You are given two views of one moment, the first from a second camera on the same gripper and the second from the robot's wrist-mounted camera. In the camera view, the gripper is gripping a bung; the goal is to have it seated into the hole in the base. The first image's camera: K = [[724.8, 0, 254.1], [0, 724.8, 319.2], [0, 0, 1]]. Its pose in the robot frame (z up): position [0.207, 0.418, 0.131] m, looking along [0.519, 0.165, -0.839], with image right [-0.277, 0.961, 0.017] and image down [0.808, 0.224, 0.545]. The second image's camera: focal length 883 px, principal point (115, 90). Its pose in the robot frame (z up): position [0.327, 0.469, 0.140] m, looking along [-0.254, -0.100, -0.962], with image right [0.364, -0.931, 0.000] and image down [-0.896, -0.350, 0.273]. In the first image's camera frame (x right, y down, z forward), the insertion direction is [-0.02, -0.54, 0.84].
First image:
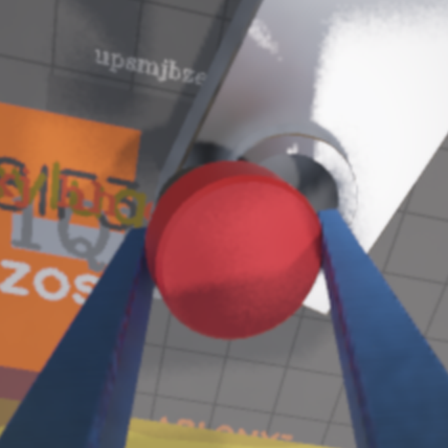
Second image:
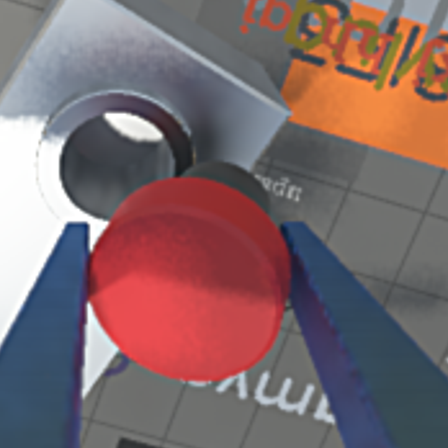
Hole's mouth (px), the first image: (289, 201)
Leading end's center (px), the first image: (199, 208)
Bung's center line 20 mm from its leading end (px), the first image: (225, 240)
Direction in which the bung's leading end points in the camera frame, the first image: [-0.32, -0.43, 0.84]
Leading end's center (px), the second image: (221, 207)
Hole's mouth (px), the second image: (115, 168)
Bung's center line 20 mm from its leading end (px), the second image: (196, 260)
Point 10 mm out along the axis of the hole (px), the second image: (115, 187)
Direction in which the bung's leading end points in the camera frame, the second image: [0.31, -0.32, 0.89]
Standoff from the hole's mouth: 9.2 mm
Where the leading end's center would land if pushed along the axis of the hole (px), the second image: (215, 189)
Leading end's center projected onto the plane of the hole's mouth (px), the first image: (200, 191)
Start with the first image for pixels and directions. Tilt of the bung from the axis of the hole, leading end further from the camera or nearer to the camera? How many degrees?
6 degrees further
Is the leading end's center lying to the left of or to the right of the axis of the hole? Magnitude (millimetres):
20.0 mm left
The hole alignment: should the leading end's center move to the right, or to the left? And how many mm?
20.0 mm right
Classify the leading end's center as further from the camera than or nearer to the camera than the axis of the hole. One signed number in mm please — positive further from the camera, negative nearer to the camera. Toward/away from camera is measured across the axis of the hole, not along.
-2.7
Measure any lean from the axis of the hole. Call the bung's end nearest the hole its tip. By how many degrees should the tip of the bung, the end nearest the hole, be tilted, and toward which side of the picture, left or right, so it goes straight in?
18° to the right
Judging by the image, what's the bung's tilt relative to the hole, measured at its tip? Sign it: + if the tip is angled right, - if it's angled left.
-18°
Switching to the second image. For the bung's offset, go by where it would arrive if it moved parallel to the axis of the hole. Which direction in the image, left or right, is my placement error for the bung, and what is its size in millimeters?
Right, 18.9 mm
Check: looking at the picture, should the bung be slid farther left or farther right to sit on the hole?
Farther left
